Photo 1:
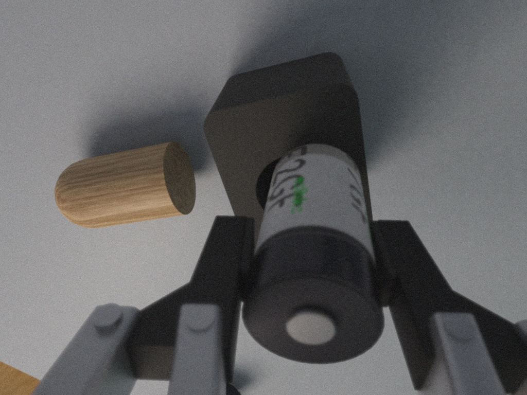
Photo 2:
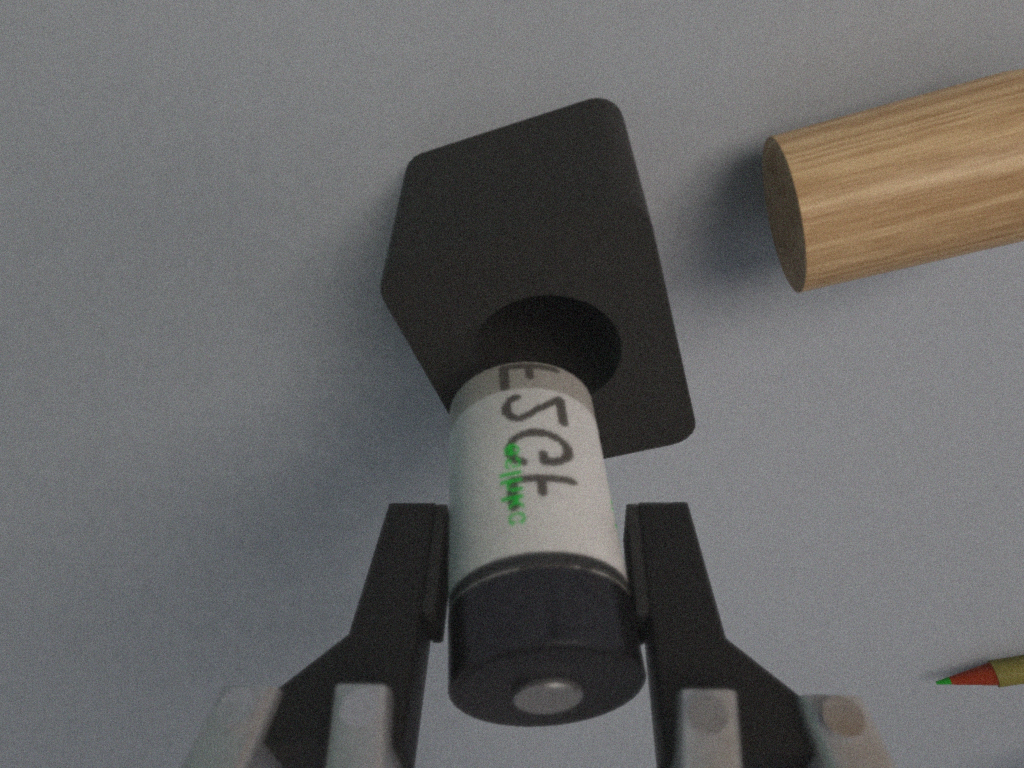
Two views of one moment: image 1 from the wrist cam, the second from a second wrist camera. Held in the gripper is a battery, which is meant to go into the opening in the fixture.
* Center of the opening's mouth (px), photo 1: [297, 191]
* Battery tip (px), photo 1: [315, 183]
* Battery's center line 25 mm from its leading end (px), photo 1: [313, 236]
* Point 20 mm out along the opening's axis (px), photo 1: [296, 230]
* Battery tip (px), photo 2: [521, 413]
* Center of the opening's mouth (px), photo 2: [546, 355]
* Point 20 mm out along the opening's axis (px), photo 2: [551, 438]
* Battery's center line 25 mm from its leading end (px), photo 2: [532, 529]
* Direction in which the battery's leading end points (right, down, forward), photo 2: [-0.06, -0.69, 0.72]
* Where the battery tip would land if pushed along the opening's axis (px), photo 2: [520, 386]
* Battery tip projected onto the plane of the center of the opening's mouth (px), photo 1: [314, 171]
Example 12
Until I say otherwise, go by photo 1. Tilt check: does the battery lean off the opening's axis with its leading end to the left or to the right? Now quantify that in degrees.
Right, 3°
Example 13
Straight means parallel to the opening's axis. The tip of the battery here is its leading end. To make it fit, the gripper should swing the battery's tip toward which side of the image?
Left
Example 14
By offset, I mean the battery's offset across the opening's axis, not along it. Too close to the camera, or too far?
Too close.
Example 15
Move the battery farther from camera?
Yes
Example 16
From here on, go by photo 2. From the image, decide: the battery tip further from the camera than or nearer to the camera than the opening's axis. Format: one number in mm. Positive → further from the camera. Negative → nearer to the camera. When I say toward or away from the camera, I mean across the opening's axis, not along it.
7.8
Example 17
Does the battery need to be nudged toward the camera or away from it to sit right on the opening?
Toward it
